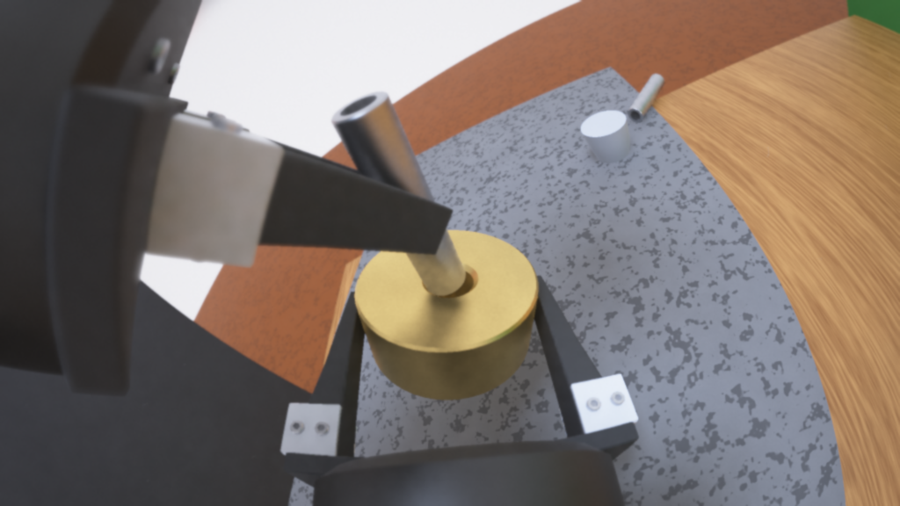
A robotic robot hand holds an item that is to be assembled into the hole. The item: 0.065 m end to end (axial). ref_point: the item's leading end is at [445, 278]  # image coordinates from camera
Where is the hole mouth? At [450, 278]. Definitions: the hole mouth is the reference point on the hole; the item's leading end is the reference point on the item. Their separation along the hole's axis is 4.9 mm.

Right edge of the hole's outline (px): [473, 276]
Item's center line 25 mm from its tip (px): [418, 226]
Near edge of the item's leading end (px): [447, 294]
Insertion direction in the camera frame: [0.05, 0.82, 0.57]
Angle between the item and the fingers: 38 degrees
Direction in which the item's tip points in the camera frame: [0.29, 0.65, 0.70]
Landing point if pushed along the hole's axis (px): [446, 288]

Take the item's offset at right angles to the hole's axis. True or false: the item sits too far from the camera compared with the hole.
False

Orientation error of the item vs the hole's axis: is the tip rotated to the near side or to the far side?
Far side

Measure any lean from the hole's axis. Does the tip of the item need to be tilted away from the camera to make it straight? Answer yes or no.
no

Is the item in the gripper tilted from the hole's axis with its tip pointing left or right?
Right

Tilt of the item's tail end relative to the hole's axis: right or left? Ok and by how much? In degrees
15 degrees left
